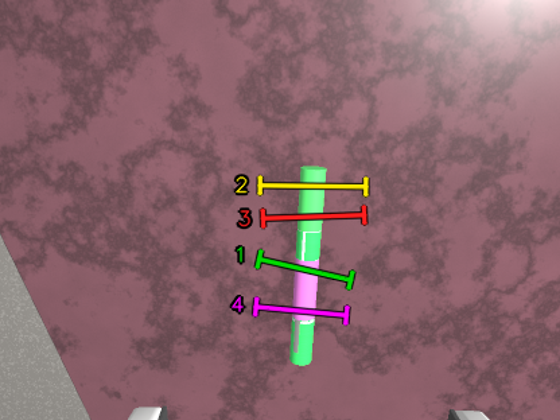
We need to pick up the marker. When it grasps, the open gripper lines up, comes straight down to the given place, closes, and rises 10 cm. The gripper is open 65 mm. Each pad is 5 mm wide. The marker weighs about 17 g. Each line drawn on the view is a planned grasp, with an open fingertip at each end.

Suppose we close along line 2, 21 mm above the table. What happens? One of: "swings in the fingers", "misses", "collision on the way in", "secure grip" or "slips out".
misses
